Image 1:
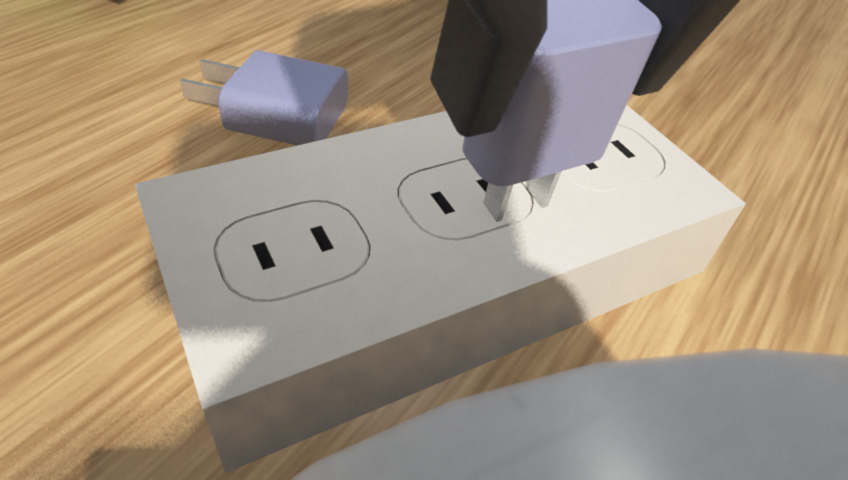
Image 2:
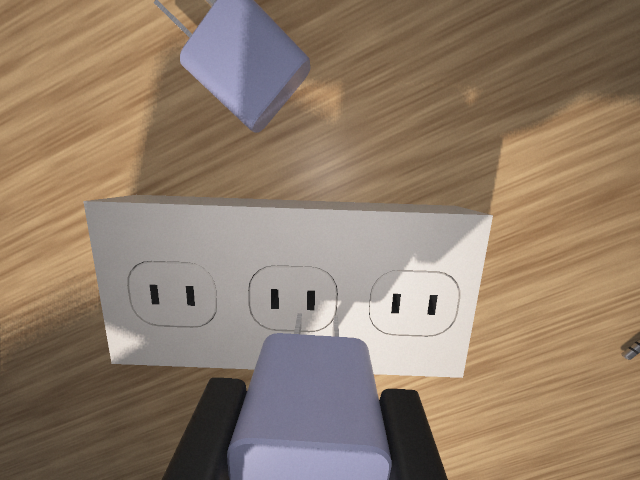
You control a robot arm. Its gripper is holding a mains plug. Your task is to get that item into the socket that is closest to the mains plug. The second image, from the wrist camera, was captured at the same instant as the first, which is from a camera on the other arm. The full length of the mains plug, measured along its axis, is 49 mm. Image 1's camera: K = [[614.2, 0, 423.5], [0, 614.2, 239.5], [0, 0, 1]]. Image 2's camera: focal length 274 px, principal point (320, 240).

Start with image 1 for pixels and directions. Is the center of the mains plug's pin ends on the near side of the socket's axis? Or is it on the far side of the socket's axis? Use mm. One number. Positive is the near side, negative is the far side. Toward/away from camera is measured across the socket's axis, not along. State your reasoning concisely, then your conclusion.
Image 1: tip at (515, 205), socket at (465, 195)
Image 2: tip at (317, 321), socket at (292, 299)
Let g be the gap along the axis, d the offset away from image 1's camera, and s the offset to the right in image 1
s ≈ 11.8 mm
In image 1 it looks -0.3 mm out along the axis: 0.75 g + 0.66 d - 0.04 s = -0.3
In image 2 it looks 5.3 mm out along the axis: 0.45 g - 0.79 d + 0.42 s = 5.3
Solving: g = 0.4 mm, d = -0.2 mm
Final answer: 0.2
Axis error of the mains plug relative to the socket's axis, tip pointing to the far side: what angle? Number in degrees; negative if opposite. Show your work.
If it were straight, the mains plug would be seen about 49° from end-on
It's seen about 45° from end-on
Its rear end leans 49 - 45 = 4° to the near side, so its tip points to the far side
Final answer: 4
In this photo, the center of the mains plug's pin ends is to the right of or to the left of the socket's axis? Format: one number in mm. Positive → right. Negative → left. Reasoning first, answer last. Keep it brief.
Tip at (515, 205), socket at (465, 195)
Gap along the axis ≈ 0.4 mm
Pushed straight in, it lands at (514, 207)
Its miss has a component of 50.3 px right
Scale that way ≈ 4.26 px/mm
Offset = 50.3 / 4.26 = 11.8 mm
Final answer: 11.8
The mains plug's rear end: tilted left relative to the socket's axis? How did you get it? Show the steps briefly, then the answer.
Tip at (515, 205)
30 mm back along its center line: (550, 102)
If it were straight, that would be at (544, 96)
The difference has a component of 6.6 px right
At about 5.09 px/mm, that's 6.6 / 5.09 = 1.3 mm
Its rear end leans asin(1.3 / 30) = 2° that way, so its tip points left
Final answer: No
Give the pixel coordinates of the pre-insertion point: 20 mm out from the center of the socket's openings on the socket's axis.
(478, 126)
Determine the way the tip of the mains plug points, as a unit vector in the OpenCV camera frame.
[-0.11, 0.63, 0.76]
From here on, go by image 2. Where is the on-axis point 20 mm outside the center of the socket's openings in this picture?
(284, 332)
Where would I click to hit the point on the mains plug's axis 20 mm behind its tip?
(314, 362)
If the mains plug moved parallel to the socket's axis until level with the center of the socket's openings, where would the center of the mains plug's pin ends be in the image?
(317, 320)
